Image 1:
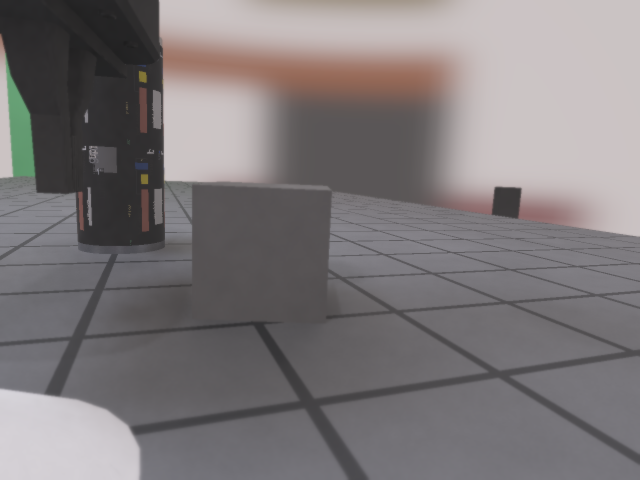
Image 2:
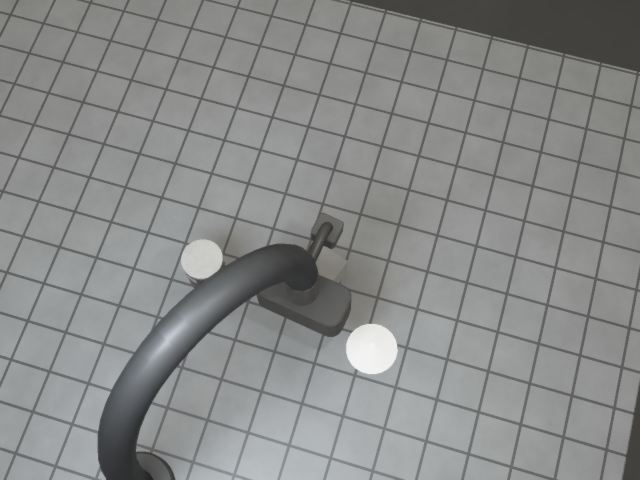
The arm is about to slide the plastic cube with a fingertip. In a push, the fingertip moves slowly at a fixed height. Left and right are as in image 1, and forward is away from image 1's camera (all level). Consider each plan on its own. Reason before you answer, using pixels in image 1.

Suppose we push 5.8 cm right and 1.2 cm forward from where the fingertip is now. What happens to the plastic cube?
Center of mass: [267, 244]
Path: [61, 192] to [232, 197]
Looking along the push, its line passes 0.8 cm right of the center of mass.
Pushing on the right turns it counterclockwise.
Answer: It slides, and turns counterclockwise by about 15° (seen from above).

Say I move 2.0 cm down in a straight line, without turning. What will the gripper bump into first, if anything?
Path of the gripper's tip: [61, 192] to [63, 248]
Height above the table: 4.4 cm to 2.4 cm
Nothing is in the way.
Answer: Nothing

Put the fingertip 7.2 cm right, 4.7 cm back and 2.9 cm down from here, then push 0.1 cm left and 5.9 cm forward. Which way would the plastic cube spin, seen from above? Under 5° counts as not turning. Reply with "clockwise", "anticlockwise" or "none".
Center of mass: [267, 244]
Path: [238, 326] to [263, 273]
The line of the push goes through the center of mass.
That leaves almost no lever to turn it.
Answer: none

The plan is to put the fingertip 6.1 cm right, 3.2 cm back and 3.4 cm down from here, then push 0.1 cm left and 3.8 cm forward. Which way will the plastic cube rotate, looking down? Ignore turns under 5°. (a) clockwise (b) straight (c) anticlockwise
Center of mass: [267, 244]
Path: [212, 322] to [234, 288]
Looking along the push, its line passes 1.0 cm left of the center of mass.
Pushing on the left turns it clockwise.
Answer: a

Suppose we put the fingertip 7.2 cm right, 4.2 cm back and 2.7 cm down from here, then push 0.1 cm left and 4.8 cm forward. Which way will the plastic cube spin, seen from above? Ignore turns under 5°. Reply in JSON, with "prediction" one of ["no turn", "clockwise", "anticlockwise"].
Center of mass: [267, 244]
Path: [242, 310] to [262, 269]
The line of the push goes through the center of mass.
That leaves almost no lever to turn it.
Answer: {"prediction": "no turn"}

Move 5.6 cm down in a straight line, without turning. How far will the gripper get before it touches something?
Path of the gripper's tip: [61, 192] to [68, 343]
Height above the table: 4.4 cm to -1.2 cm
After 4.4 cm, a finger hits the table at [78, 314].
Answer: About 4.4 cm
